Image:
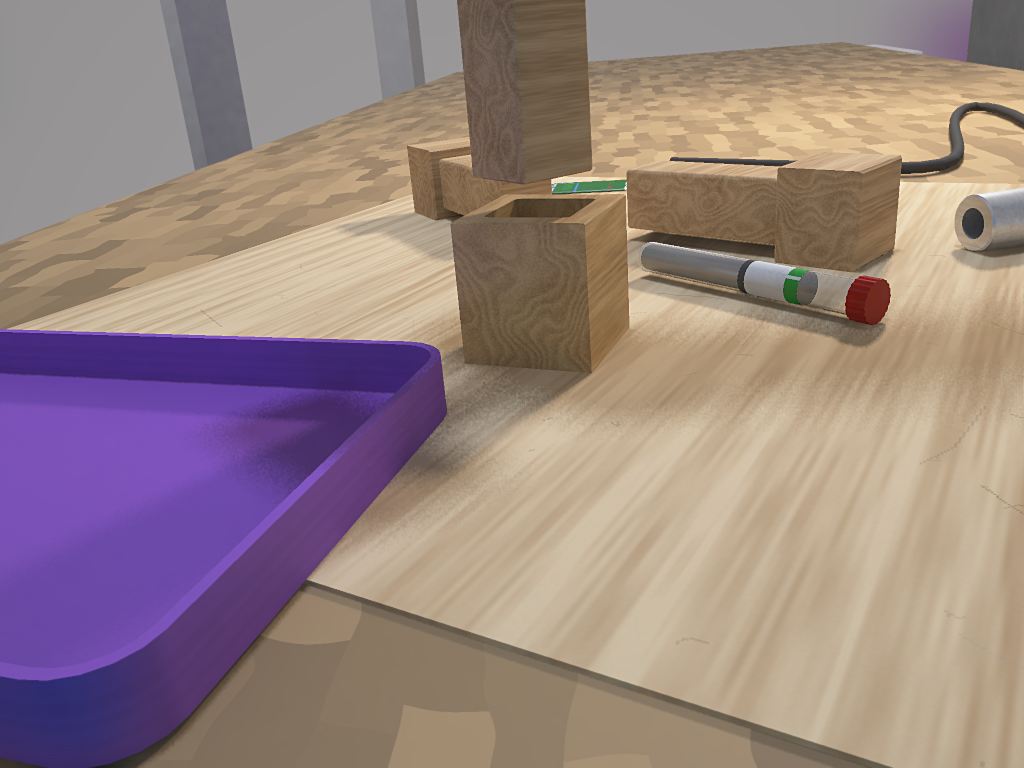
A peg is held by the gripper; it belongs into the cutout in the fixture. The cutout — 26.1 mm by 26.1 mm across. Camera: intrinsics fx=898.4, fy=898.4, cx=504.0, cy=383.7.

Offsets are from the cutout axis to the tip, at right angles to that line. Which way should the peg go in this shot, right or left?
It should go right.
